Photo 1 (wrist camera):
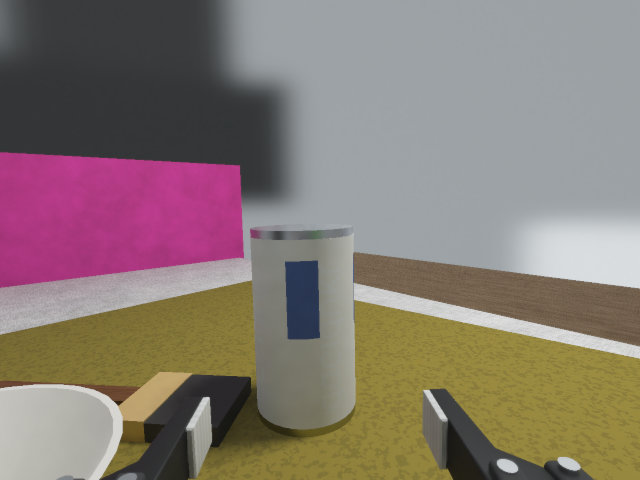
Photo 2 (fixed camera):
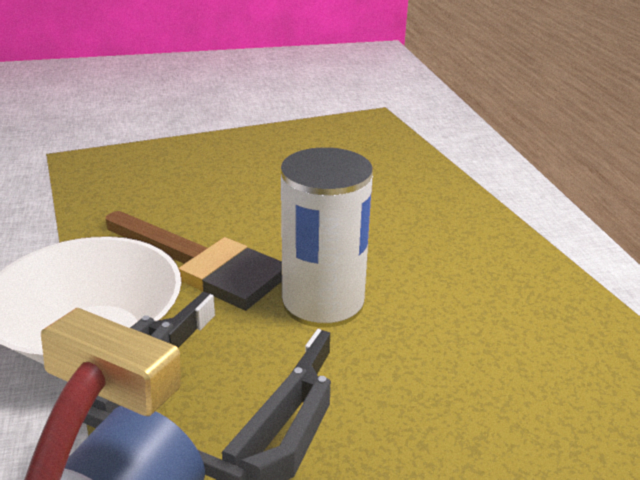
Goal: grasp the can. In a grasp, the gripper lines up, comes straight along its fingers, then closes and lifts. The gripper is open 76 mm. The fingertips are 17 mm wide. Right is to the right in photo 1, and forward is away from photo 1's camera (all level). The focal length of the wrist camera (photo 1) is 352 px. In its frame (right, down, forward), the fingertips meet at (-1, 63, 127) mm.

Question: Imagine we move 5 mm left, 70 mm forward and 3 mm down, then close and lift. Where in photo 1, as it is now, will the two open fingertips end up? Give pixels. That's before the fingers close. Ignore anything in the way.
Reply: (241, 347) and (376, 343)

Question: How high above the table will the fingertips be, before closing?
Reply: 58 mm

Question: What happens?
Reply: The fingers miss it, and close on air.

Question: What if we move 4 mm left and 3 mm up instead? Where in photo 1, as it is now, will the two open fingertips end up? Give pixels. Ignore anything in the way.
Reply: (198, 411) and (410, 404)

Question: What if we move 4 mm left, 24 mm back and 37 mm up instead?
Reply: (161, 345) and (432, 337)
